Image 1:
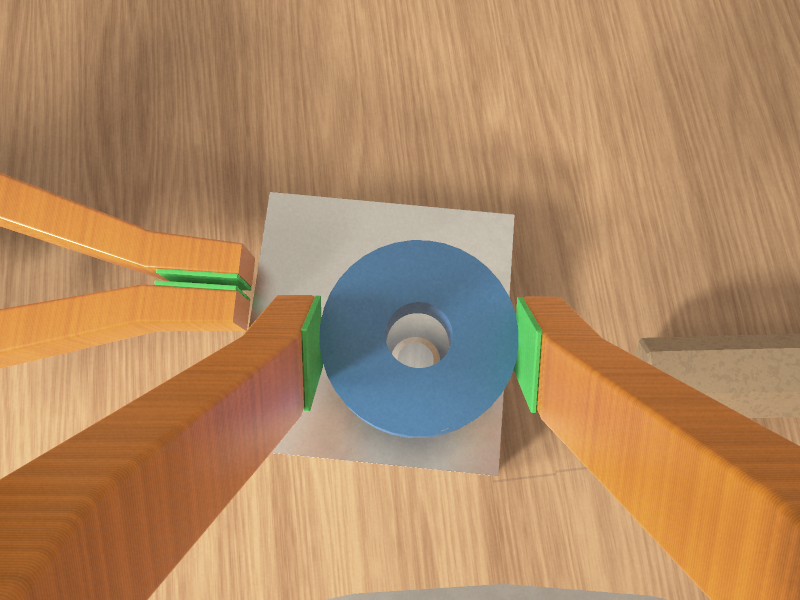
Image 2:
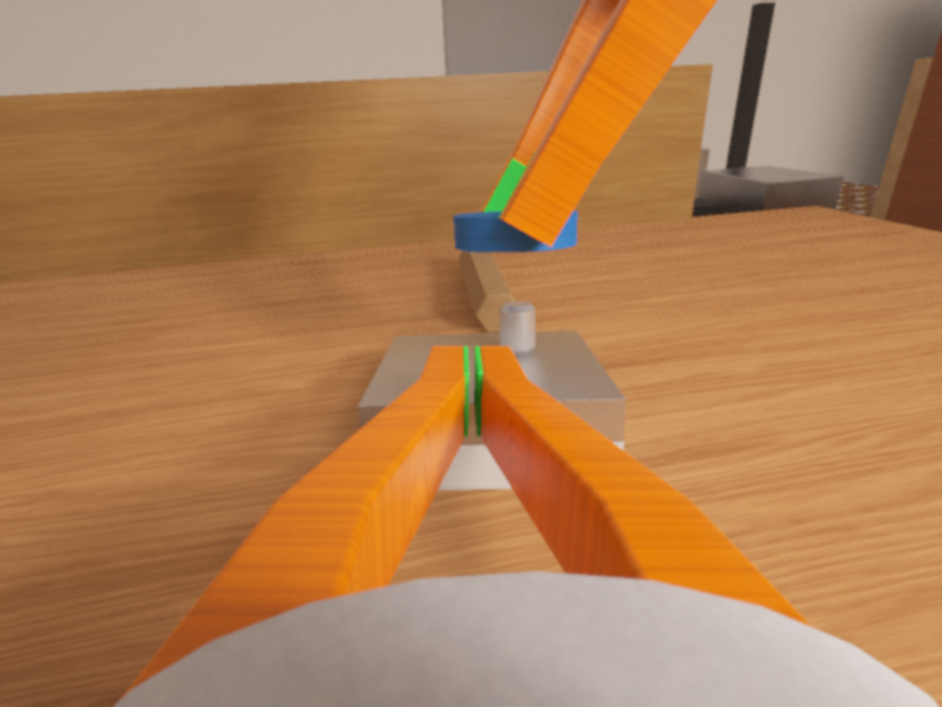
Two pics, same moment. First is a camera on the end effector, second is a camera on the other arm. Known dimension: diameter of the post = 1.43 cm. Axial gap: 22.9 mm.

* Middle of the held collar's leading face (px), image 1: (417, 343)
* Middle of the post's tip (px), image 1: (415, 360)
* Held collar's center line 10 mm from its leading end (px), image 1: (418, 336)
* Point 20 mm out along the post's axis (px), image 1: (417, 348)
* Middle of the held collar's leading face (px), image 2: (514, 245)
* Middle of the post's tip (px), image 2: (517, 303)
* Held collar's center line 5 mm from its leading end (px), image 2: (514, 232)
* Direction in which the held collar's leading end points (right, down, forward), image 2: [0.04, 0.95, 0.29]
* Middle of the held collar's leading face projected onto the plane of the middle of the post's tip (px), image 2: (515, 303)
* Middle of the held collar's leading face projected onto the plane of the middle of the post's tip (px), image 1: (415, 358)
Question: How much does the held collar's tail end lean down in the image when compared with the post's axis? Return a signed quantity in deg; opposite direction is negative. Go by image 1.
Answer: 0.0
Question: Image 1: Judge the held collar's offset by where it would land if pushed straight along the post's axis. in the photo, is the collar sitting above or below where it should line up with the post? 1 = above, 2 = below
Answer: 1
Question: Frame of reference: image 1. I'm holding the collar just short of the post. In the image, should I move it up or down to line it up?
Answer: down
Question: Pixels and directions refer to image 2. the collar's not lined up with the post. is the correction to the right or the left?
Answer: to the right
